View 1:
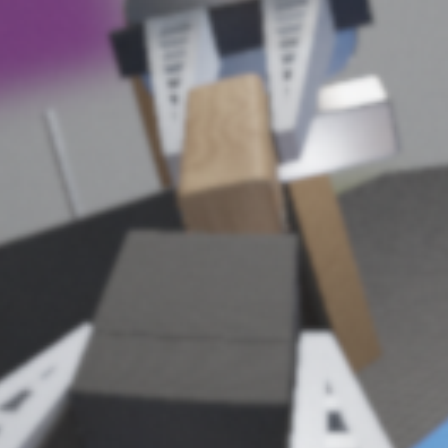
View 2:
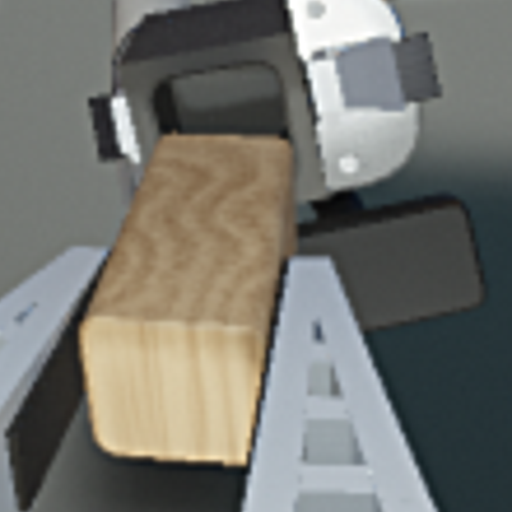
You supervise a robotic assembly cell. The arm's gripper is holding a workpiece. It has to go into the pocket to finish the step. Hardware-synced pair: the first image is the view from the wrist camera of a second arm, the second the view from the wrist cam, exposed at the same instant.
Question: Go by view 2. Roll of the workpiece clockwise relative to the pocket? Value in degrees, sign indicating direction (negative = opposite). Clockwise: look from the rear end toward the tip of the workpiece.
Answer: 11
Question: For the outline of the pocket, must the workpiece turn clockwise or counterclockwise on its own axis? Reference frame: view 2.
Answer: counterclockwise
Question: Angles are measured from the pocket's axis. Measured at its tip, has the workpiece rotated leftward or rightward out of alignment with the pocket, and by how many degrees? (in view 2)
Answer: Rightward, 4°
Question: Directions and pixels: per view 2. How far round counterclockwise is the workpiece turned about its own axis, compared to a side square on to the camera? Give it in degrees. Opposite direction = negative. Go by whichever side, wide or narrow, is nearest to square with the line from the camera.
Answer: 14
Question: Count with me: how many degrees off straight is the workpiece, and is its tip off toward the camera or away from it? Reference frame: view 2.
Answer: 8 degrees, toward the camera.
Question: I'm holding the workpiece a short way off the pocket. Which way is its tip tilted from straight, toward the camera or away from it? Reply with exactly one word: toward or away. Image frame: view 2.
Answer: toward
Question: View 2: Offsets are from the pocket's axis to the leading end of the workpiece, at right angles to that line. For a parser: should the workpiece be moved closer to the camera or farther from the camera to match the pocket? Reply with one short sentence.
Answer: It should be moved closer to the camera.
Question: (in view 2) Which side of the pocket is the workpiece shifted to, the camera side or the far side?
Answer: The far side, 1.3 mm.
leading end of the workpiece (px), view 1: [233, 223]
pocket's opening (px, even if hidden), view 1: [217, 299]
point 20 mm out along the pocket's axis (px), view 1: [230, 231]
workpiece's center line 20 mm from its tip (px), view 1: [232, 161]
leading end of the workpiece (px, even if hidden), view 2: [226, 195]
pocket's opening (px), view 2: [223, 133]
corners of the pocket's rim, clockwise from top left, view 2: [146, 85], [273, 61], [299, 179], [176, 202]
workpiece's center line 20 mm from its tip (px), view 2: [204, 283]
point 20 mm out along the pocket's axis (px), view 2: [218, 184]
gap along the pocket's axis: 2.02 cm
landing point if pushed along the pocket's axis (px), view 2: [230, 143]
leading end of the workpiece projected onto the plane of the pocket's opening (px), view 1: [220, 291]
